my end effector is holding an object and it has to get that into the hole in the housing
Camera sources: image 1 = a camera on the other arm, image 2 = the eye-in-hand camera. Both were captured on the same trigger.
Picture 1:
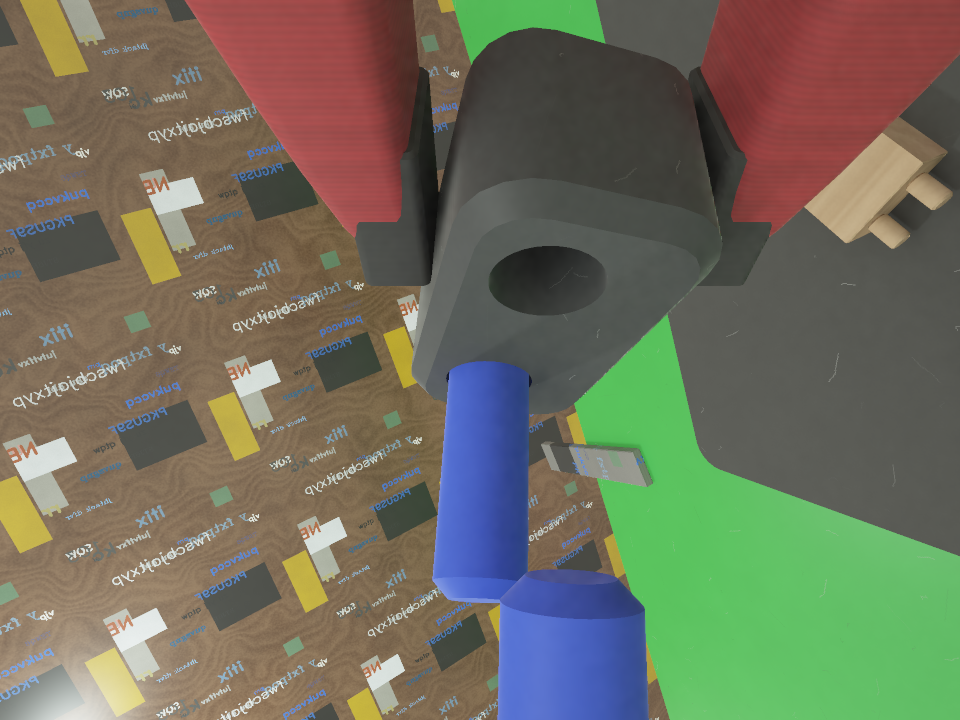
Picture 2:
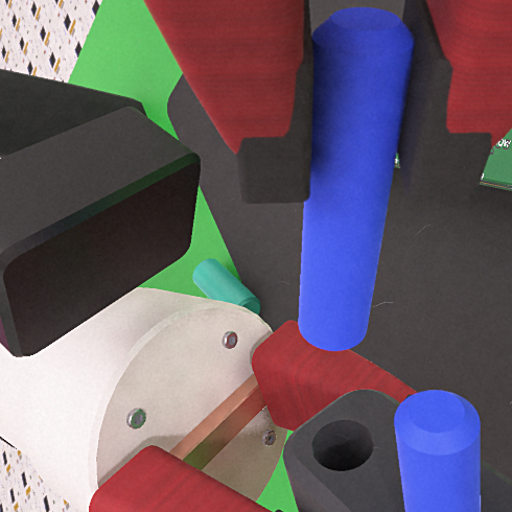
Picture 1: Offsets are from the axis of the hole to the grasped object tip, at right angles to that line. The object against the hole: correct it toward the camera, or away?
toward the camera
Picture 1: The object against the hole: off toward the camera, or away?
away
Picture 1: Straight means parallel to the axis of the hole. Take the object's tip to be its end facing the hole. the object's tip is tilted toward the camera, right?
yes
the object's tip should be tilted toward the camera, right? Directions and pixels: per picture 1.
no
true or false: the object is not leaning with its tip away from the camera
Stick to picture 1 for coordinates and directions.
true
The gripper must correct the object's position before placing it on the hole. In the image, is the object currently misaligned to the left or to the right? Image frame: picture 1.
To the right
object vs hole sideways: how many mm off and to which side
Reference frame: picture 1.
1.6 mm, right
